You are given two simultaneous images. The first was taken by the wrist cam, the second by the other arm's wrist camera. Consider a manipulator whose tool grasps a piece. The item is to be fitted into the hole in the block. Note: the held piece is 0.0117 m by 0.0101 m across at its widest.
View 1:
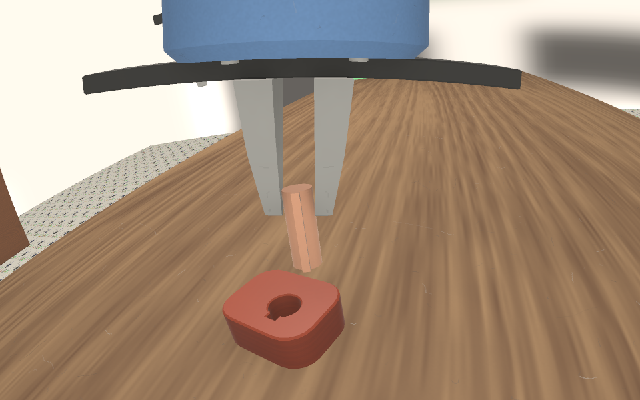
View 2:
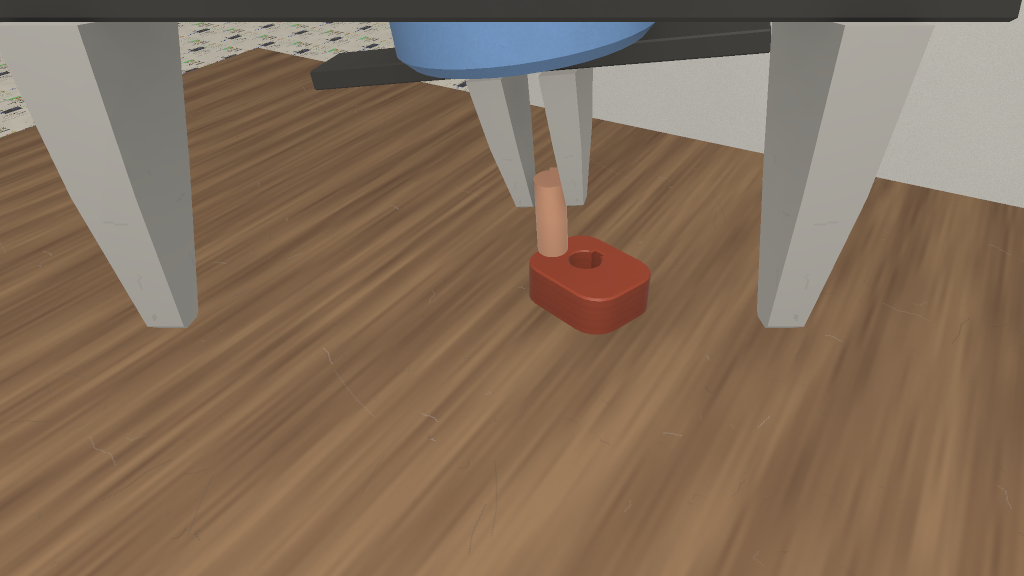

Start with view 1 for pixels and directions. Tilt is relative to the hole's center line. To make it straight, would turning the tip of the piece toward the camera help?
No
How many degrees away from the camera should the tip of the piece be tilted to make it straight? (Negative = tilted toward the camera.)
6°
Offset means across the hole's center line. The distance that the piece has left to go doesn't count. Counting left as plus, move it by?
11.1 mm
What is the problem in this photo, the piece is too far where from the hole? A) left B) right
B
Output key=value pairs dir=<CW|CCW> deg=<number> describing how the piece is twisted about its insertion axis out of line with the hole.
dir=CCW deg=34
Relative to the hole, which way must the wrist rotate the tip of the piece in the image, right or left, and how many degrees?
Right, 3 degrees
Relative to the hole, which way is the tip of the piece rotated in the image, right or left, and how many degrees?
Left, 3 degrees
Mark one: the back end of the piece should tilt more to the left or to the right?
left
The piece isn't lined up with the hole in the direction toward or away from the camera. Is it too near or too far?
Too far
